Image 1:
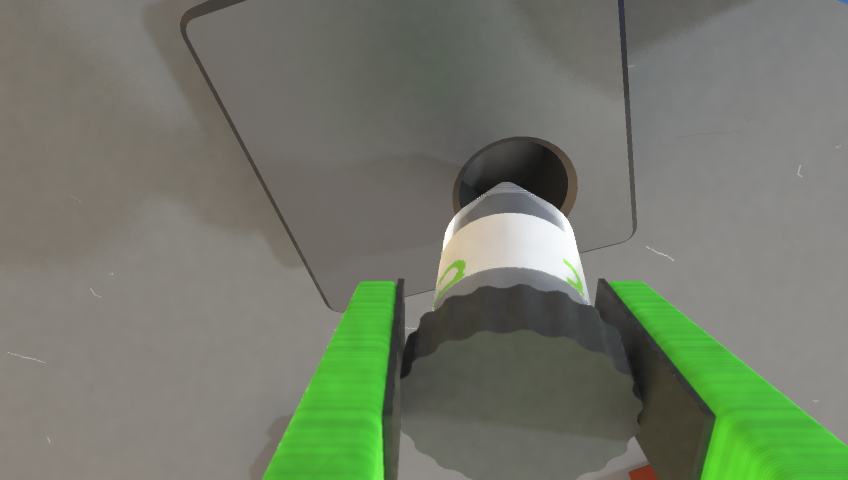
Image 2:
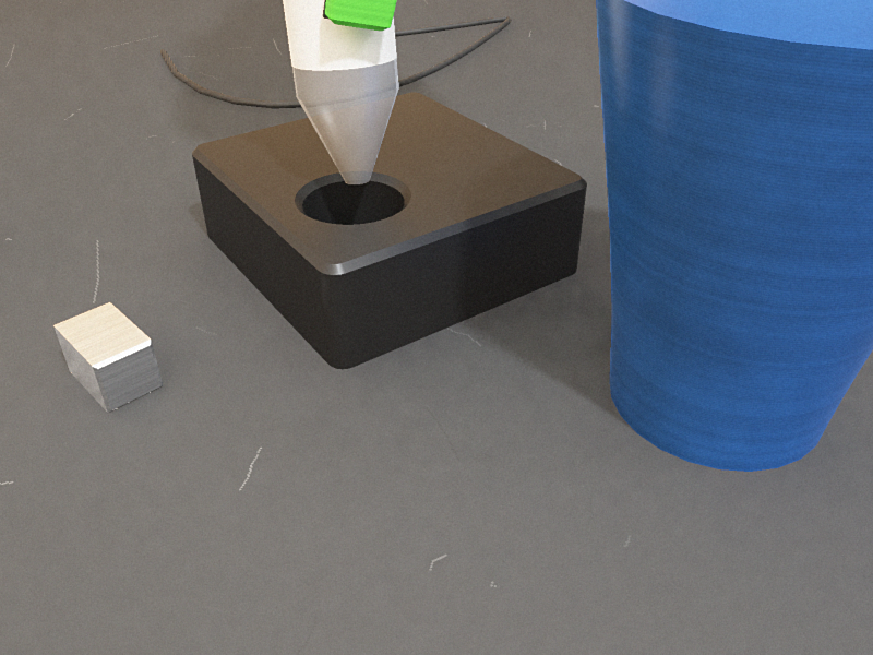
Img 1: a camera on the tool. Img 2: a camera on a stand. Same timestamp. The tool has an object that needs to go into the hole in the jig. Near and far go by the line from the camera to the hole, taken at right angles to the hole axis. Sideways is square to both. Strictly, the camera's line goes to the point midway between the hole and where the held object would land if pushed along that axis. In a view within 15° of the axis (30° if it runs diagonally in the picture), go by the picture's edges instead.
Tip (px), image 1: [506, 194]
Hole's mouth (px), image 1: [514, 195]
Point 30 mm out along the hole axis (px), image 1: [541, 261]
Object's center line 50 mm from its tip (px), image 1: [510, 329]
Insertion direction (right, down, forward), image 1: [-0.04, -0.55, 0.83]
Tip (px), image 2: [357, 180]
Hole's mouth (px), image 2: [353, 196]
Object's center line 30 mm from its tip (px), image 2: [346, 74]
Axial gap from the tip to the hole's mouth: 3.1 mm
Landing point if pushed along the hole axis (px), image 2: [358, 190]
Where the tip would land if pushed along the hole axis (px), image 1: [504, 188]
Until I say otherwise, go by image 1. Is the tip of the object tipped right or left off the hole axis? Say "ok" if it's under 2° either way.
Right
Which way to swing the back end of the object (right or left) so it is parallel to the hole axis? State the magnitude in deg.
Right, 8°
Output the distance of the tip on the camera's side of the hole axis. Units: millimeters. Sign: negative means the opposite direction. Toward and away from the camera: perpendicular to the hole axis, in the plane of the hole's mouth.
3.3
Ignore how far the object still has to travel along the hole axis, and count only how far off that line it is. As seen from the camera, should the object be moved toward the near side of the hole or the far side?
far
